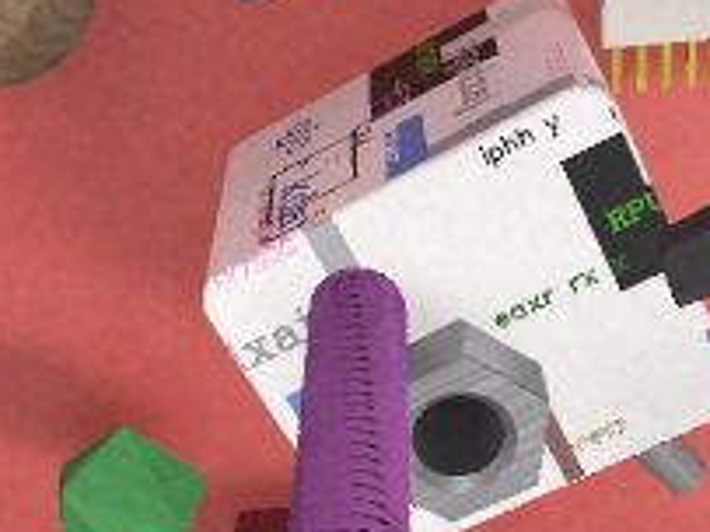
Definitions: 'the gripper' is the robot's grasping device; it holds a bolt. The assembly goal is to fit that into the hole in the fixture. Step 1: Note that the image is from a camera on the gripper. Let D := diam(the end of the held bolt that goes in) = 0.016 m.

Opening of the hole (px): [459, 442]
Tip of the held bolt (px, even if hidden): [358, 308]
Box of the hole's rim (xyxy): [412, 401, 506, 482]
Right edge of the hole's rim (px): [506, 438]
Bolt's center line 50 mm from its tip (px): [350, 497]
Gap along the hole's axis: 7.4 mm
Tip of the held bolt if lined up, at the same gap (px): [461, 465]
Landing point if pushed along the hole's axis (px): [357, 288]

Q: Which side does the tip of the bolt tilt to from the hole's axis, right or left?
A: Right

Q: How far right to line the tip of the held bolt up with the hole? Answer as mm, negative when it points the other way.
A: 15.0

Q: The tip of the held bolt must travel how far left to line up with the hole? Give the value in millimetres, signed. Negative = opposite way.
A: -15.0

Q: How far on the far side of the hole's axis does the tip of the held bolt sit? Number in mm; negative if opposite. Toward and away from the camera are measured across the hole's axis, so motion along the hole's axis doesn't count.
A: -31.1

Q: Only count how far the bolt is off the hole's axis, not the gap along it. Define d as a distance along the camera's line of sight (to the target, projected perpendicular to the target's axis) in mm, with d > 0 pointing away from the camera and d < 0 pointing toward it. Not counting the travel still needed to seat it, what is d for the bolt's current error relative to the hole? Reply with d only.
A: -31.1

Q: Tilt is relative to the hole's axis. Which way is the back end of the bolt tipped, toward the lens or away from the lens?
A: Away from the lens
